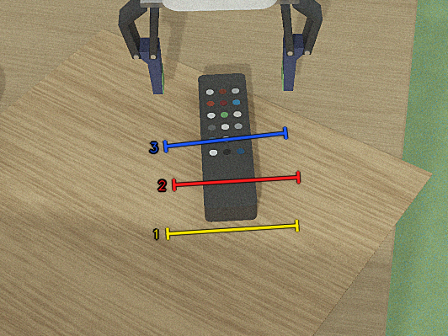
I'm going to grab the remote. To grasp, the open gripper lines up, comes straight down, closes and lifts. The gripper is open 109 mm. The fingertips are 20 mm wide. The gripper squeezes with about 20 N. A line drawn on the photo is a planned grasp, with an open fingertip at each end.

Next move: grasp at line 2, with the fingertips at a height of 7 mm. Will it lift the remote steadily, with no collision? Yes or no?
Yes
